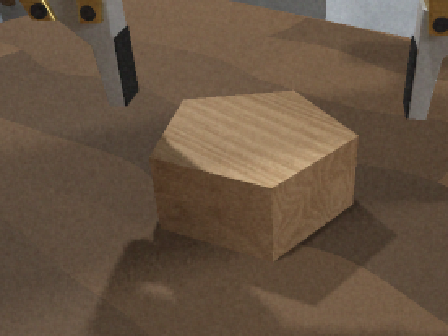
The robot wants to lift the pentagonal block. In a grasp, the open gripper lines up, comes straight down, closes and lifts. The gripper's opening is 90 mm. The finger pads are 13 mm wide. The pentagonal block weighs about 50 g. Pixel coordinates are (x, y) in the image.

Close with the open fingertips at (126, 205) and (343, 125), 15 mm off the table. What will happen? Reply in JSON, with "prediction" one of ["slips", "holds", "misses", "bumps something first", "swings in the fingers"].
{"prediction": "holds"}
